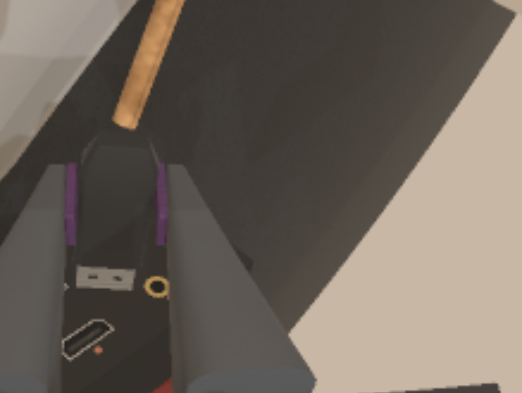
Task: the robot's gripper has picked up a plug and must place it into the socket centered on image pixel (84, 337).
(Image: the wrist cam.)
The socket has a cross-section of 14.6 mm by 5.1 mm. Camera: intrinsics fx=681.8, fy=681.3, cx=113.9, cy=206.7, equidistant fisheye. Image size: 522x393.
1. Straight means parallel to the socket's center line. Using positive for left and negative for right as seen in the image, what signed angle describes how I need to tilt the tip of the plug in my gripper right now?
-3°
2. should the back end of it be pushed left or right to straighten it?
left
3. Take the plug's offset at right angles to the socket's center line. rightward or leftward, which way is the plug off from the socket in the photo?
rightward
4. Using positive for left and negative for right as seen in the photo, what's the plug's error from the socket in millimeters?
-4.3 mm
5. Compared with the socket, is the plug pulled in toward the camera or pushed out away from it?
Pushed out
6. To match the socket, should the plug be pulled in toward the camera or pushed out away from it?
Pulled in
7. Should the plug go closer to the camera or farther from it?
Closer
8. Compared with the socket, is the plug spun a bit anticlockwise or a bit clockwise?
clockwise
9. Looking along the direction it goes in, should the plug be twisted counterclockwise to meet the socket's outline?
Yes.
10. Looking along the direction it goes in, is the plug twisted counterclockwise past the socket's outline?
No.
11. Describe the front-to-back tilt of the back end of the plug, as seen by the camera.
Leaning away from the camera
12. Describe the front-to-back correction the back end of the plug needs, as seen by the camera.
Leaning toward the camera
